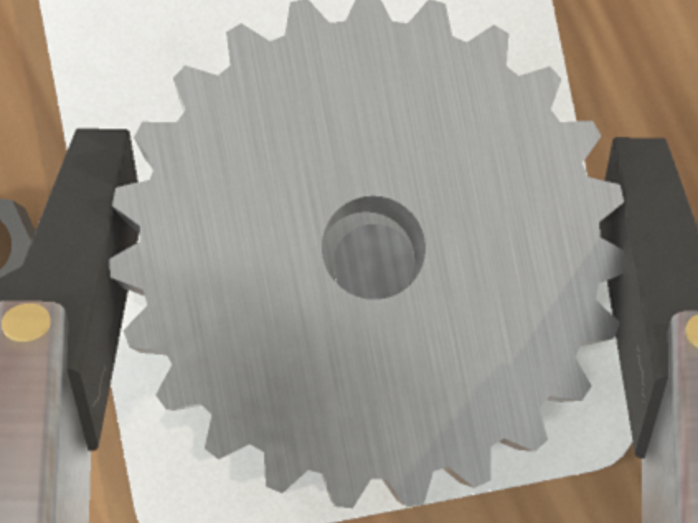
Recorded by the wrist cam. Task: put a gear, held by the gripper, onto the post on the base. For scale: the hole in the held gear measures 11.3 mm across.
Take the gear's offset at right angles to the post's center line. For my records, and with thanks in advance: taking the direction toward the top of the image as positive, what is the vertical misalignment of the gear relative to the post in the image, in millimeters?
-1 mm
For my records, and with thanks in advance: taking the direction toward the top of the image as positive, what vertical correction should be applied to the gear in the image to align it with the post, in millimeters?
+1 mm
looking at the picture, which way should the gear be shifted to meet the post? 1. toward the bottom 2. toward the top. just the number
2
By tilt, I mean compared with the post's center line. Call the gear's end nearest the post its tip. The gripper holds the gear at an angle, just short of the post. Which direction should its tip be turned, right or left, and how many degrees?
Right, 4 degrees
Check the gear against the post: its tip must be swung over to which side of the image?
Right
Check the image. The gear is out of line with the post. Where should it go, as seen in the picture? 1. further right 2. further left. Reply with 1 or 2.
1
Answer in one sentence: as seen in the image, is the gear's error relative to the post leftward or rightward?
Its error is leftward.
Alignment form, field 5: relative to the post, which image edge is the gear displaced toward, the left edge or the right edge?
Left edge
